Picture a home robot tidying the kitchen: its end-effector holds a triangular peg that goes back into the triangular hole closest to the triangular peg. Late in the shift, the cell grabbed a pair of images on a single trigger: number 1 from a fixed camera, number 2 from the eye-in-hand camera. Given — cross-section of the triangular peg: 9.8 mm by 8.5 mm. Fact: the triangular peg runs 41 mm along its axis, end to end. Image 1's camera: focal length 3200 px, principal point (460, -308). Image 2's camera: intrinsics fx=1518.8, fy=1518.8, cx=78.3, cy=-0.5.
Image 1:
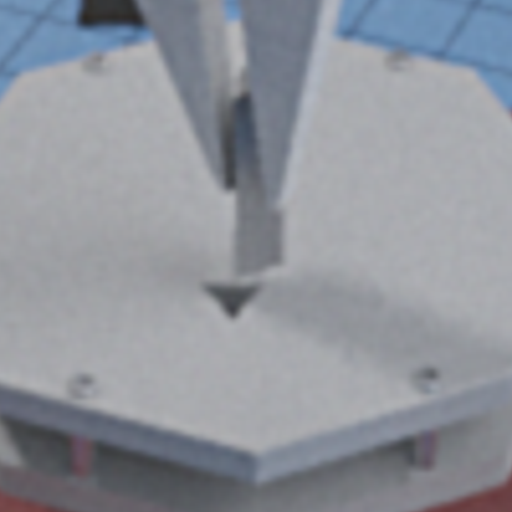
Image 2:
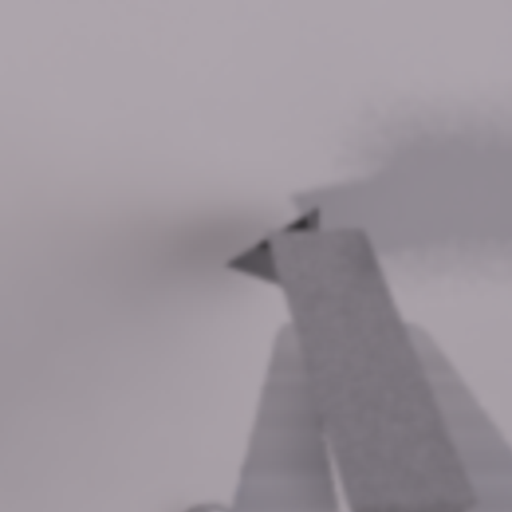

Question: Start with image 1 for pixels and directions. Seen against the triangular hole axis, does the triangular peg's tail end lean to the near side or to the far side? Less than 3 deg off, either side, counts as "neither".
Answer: neither
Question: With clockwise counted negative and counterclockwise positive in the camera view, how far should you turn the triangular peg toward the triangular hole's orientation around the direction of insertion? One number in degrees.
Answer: +35°
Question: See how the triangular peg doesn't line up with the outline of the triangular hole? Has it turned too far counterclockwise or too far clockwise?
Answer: clockwise
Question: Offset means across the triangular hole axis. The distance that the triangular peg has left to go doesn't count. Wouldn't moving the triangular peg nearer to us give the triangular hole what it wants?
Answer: Yes
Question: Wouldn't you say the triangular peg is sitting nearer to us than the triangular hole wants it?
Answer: No
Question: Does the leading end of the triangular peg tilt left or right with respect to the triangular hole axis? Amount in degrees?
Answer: 0 deg
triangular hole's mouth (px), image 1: (232, 296)
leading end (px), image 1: (251, 266)
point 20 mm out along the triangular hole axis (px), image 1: (233, 207)
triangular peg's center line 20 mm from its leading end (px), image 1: (253, 176)
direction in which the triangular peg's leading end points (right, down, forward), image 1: [-0.05, 0.87, 0.49]
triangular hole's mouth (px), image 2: (288, 258)
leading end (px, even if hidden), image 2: (311, 251)
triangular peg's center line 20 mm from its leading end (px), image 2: (353, 372)
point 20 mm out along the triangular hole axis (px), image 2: (324, 376)
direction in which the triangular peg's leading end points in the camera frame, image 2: [-0.04, -0.38, 0.93]
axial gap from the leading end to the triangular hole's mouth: 4.9 mm
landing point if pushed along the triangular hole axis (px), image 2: (303, 225)
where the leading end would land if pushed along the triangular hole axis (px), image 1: (251, 287)
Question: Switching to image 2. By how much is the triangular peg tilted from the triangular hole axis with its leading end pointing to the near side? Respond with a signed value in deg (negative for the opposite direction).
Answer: 0
